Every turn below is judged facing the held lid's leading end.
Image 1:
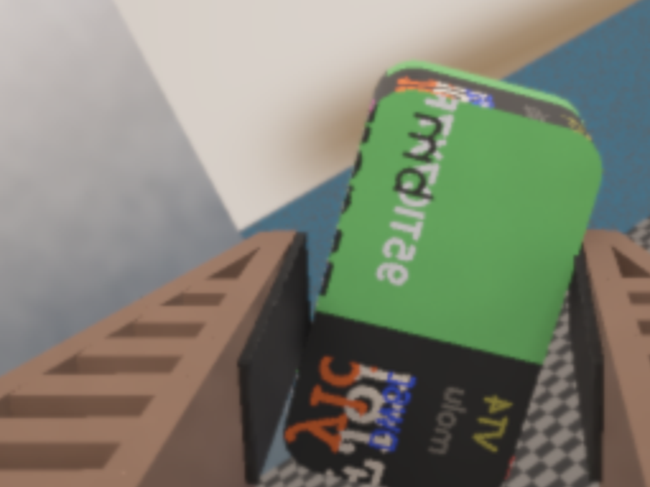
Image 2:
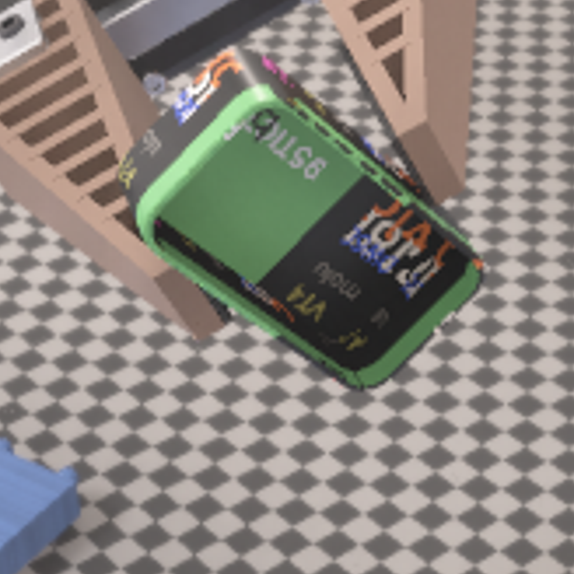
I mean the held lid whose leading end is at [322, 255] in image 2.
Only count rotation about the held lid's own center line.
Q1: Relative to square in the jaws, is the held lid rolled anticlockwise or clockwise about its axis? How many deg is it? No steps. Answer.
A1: Anticlockwise, 16°
